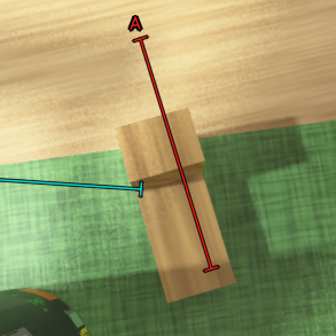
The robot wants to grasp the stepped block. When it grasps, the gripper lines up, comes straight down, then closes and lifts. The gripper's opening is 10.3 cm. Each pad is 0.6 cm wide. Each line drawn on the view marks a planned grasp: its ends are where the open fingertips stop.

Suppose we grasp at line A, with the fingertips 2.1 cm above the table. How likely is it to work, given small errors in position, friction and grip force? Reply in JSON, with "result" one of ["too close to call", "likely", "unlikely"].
{"result": "likely"}
